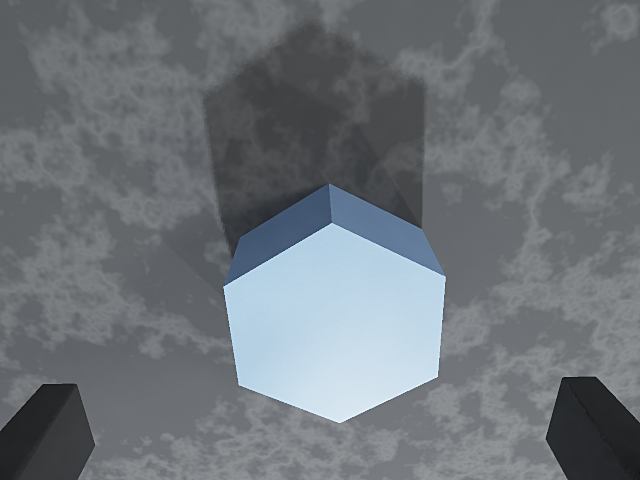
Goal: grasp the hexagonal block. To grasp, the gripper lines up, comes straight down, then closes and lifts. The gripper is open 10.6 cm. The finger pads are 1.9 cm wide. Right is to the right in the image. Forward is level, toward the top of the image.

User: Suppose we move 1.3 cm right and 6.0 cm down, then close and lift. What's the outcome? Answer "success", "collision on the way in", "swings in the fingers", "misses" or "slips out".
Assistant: success

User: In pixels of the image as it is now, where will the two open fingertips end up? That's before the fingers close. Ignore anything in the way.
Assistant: (200, 280) and (510, 276)

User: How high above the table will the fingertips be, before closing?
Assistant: 3.1 cm

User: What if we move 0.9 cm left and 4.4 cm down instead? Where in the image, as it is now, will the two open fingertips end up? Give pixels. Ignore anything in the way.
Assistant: (121, 306) and (460, 302)

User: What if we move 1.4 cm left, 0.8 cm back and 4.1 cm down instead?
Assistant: (105, 335) and (444, 331)

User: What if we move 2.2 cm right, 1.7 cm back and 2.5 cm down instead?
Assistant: (212, 394) and (576, 389)

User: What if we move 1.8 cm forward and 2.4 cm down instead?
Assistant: (111, 292) and (526, 287)

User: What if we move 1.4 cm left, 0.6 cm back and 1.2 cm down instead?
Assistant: (55, 399) and (470, 393)

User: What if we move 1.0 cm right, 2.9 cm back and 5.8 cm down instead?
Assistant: (201, 353) and (491, 349)
